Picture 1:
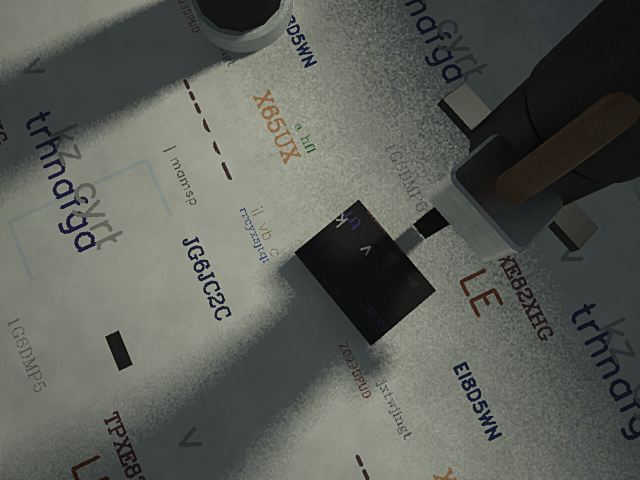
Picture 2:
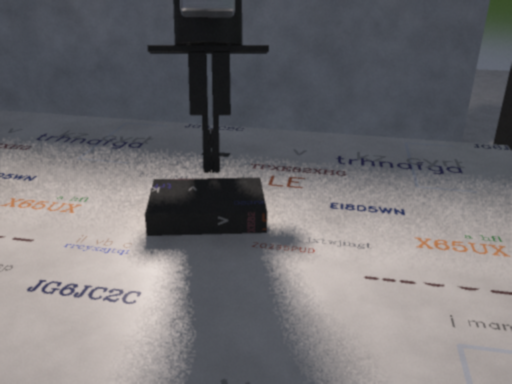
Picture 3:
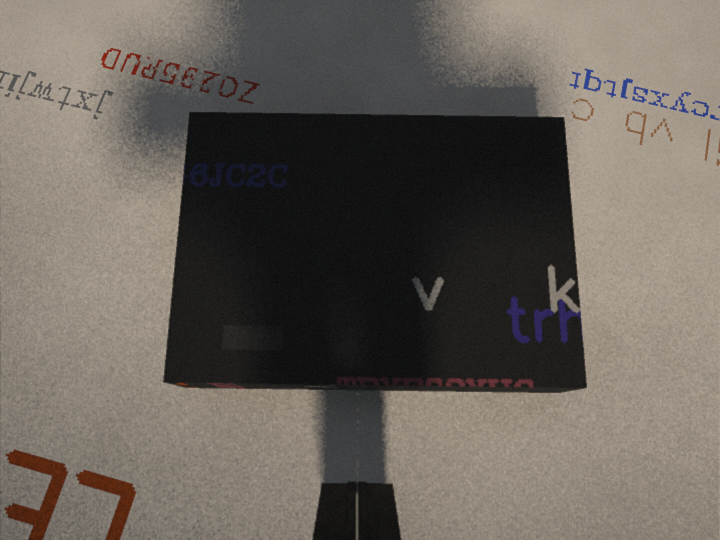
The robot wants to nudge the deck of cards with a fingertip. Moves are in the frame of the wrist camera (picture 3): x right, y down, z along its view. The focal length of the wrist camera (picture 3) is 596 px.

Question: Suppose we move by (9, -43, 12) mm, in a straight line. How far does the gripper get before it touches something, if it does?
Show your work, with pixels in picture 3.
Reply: Path of the gripper's tip: (357, 515) to (395, 319)
Height above the table: 13 mm to 13 mm
After 22 mm, a finger hits the deck of cards at (384, 385).
Answer: About 22 mm
